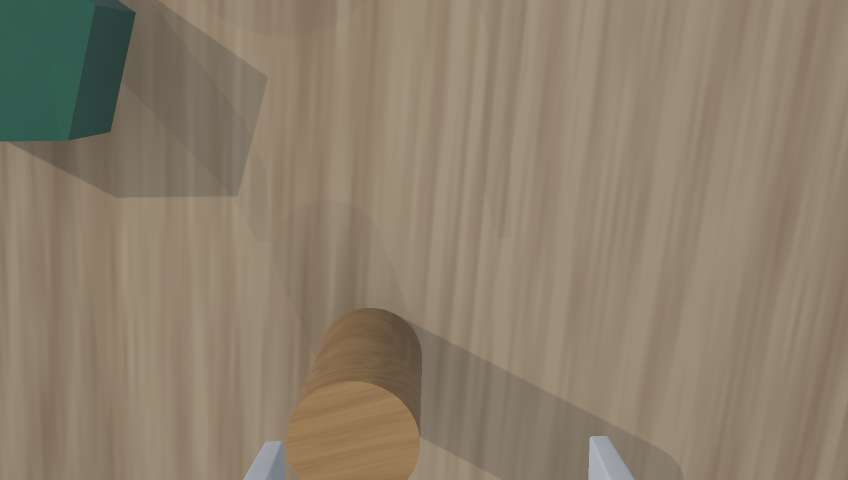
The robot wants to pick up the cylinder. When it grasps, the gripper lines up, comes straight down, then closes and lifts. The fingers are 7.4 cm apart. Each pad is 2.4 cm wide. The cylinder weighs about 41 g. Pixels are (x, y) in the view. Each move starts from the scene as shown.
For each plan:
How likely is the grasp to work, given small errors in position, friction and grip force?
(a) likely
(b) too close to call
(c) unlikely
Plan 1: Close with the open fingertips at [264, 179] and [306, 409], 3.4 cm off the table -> c
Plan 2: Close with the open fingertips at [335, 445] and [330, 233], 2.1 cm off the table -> a
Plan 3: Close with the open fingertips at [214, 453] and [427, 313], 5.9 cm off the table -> b
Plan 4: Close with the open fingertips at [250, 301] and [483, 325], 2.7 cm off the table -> c
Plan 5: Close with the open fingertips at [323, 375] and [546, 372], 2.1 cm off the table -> c
